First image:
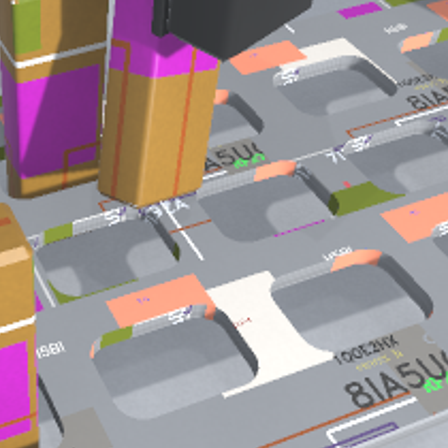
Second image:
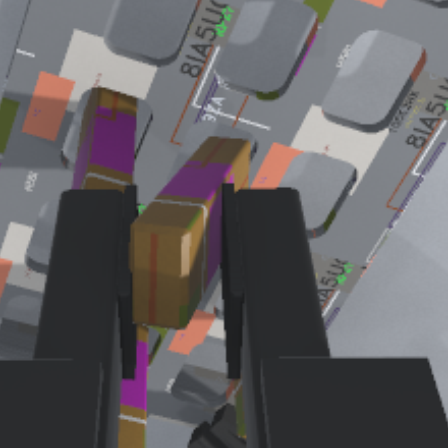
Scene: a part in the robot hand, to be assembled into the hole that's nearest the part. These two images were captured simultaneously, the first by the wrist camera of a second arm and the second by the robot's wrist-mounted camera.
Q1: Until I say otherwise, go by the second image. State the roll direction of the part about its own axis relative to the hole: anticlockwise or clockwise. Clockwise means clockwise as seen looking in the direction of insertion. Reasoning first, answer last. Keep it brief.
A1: Across its leading end, its midline runs from (210, 172) to (244, 176)
Matched to the hole, that would run from (211, 167) to (243, 181)
So it's rolled about 21° anticlockwise
Final answer: anticlockwise
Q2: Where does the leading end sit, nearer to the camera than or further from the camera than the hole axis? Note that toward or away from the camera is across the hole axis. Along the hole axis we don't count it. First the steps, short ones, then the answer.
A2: The second image: leading end at (227, 174), hole at (210, 167)
The first image: leading end at (149, 193), hole at (106, 248)
Let g be the gap along the axis, d the offset away from the second image's camera, and s the offset to the right in the second image
s ≈ 3.5 mm
In the second image it looks 1.7 mm out along the axis: 0.58 g + 0.82 d - 0.01 s = 1.7
In the first image it looks 9.0 mm out along the axis: 0.68 g - 0.59 d - 0.44 s = 9.0
Solving: g = 10.7 mm, d = -5.5 mm
Final answer: nearer
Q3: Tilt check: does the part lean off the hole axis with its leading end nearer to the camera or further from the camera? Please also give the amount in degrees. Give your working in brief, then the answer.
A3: Leading end at (227, 174)
50 mm back along its center line: (165, 267)
If it were straight, that would be at (246, 364)
The difference has a component of 82.6 px nearer to the camera
At about 4.82 px/mm, that's 82.6 / 4.82 = 17.1 mm
Its back end leans asin(17.1 / 50) = 20° that way, so its leading end points further from the camera
Final answer: 20° further
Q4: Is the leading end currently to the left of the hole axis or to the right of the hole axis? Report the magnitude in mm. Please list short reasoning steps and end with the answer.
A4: Leading end at (227, 174), hole at (210, 167)
Gap along the axis ≈ 10.8 mm
Pushed straight in, it lands at (224, 144)
Its miss has a component of 16.3 px to the right
Scale that way ≈ 4.7 px/mm
Offset = 16.3 / 4.7 = 3.5 mm
Final answer: 3.5 mm right
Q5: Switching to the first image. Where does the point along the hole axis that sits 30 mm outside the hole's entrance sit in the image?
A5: (116, 100)
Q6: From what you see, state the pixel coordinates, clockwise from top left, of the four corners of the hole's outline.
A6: (26, 235), (146, 200), (189, 261), (61, 302)
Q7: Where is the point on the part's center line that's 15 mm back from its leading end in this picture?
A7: (161, 98)
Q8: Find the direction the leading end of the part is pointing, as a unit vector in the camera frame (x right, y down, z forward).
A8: [-0.05, 0.91, 0.40]
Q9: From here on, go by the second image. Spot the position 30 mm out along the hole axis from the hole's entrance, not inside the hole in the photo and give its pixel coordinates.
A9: (217, 260)
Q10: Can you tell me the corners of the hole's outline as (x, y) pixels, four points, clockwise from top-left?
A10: (194, 115), (264, 136), (224, 215), (158, 196)
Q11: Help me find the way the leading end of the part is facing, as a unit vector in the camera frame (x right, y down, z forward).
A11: [0.25, -0.23, 0.94]
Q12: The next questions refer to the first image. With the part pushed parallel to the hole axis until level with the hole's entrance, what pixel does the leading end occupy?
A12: (143, 240)
